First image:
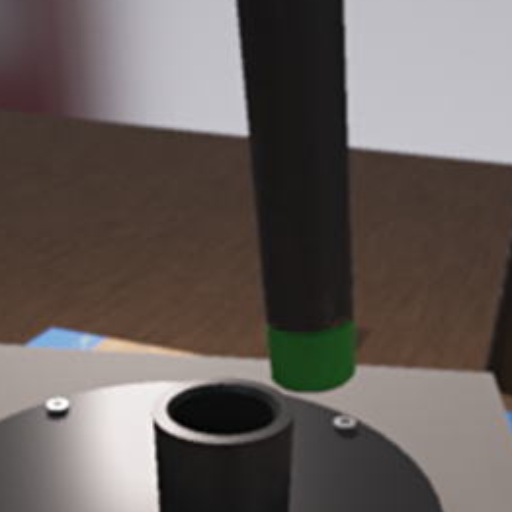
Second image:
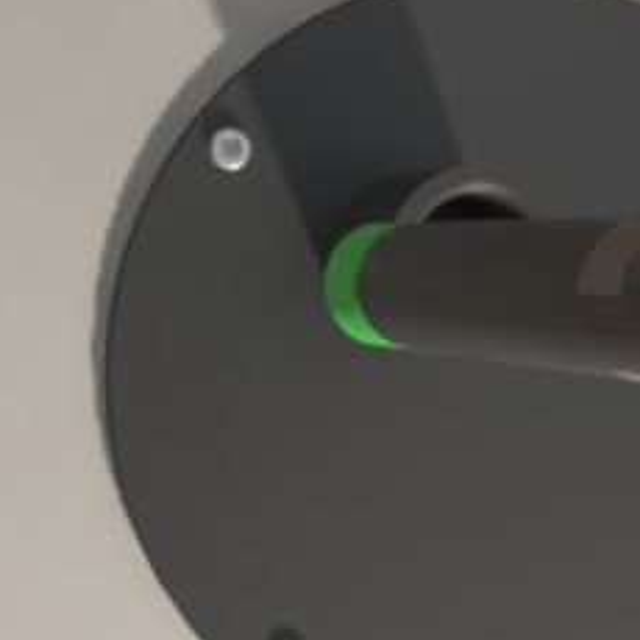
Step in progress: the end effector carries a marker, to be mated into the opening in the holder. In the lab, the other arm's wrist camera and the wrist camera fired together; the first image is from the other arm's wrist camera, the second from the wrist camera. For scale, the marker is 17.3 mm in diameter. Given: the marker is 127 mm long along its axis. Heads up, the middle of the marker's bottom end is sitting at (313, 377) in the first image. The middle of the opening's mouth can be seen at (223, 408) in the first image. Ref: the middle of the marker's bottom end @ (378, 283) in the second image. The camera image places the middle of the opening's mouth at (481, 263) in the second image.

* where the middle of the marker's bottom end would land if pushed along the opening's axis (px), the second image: (364, 282)
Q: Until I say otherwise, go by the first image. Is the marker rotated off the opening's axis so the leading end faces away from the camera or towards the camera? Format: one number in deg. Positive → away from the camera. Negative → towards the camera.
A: -1
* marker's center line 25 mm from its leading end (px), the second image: (452, 287)
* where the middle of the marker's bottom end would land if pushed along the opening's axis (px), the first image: (310, 412)
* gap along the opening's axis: 7.8 mm
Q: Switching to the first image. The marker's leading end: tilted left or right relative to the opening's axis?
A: right
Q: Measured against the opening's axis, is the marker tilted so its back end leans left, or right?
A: left
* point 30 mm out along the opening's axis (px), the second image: (555, 265)
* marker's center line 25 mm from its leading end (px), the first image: (305, 252)
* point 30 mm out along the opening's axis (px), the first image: (222, 263)
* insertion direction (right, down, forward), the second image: [-0.23, 0.00, 0.97]
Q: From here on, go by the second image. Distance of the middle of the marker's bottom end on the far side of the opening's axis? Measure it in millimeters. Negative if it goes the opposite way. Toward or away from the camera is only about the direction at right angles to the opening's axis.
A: -18.2
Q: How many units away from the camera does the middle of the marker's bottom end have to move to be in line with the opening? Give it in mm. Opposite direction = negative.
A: 18.2
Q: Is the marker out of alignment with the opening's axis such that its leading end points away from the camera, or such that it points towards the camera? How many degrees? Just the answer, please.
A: 7° towards
